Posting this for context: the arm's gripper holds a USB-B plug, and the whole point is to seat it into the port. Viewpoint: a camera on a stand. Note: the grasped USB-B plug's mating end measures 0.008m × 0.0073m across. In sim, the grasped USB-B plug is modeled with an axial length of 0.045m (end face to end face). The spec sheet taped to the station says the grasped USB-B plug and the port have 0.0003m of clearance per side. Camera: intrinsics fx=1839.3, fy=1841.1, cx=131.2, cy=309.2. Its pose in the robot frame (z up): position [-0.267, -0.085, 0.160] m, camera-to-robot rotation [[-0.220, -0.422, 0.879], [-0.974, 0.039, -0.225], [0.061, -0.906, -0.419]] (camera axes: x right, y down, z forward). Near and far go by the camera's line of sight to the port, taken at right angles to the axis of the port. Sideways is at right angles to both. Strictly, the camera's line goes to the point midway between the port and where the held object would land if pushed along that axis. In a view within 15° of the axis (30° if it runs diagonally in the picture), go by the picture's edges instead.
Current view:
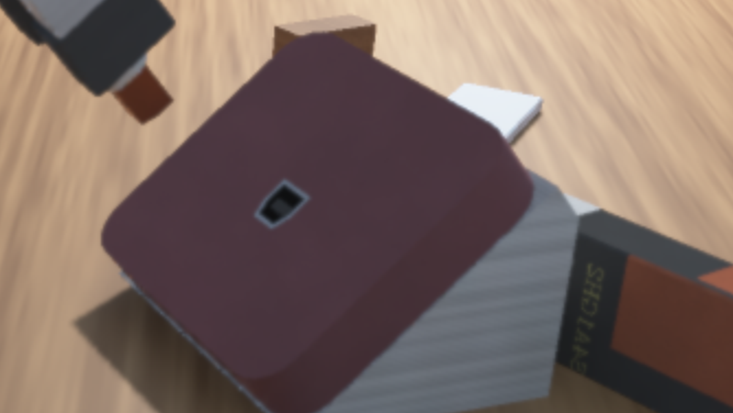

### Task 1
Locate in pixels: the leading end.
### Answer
(149, 106)

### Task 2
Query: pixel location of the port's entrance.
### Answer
(280, 205)

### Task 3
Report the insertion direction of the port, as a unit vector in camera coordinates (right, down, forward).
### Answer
[0.55, 0.60, 0.58]

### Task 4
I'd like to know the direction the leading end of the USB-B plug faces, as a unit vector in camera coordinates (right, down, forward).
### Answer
[0.49, 0.53, 0.70]

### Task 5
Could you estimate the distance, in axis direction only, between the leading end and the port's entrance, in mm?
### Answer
36.6

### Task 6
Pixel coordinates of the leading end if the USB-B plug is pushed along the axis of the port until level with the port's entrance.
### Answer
(252, 230)

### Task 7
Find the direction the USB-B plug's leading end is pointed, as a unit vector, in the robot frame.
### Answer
[0.28, -0.61, -0.74]

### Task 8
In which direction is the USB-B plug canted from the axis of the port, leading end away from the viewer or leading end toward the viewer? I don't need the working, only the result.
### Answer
Away

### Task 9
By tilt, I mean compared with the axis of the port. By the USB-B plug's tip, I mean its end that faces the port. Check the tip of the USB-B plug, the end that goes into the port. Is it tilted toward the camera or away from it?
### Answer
Away from it

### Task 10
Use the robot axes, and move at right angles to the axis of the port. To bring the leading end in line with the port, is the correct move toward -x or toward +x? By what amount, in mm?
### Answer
0.8 mm +x

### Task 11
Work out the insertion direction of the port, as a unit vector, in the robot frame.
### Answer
[0.14, -0.65, -0.75]

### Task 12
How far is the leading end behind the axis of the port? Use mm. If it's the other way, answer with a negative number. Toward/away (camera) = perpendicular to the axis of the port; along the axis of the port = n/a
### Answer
-0.7

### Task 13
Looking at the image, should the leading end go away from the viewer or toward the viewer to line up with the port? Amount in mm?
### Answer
0.7 mm away
